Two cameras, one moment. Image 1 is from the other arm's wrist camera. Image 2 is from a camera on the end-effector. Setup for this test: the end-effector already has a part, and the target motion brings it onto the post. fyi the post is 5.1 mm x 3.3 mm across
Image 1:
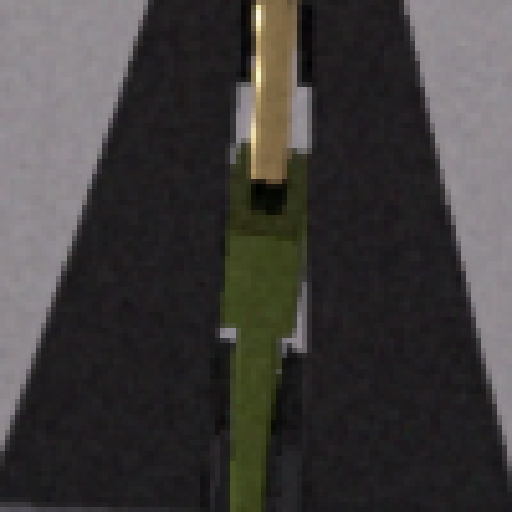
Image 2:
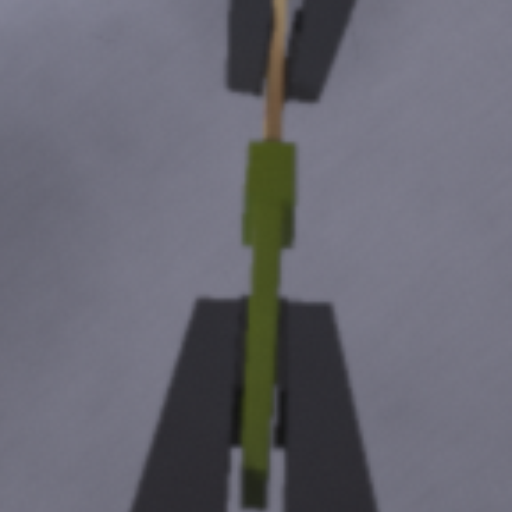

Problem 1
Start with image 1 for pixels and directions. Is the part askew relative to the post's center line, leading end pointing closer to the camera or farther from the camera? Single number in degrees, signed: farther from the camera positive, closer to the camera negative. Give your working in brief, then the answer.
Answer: Leading end at (269, 187)
30 mm back along its center line: (257, 393)
If it were straight, that would be at (259, 394)
The difference has a component of 0.4 px farther from the camera
At about 10.08 px/mm, that's 0.4 / 10.08 = 0.0 mm
Its back end leans asin(0.0 / 30) = 0° that way
Answer: 0
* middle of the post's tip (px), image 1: (270, 156)
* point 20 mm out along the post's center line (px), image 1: (264, 300)
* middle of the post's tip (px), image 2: (272, 150)
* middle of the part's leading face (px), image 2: (271, 165)
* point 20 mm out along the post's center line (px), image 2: (269, 232)
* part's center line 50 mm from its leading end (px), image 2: (257, 432)
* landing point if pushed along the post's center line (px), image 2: (272, 150)
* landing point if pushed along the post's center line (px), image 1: (270, 157)
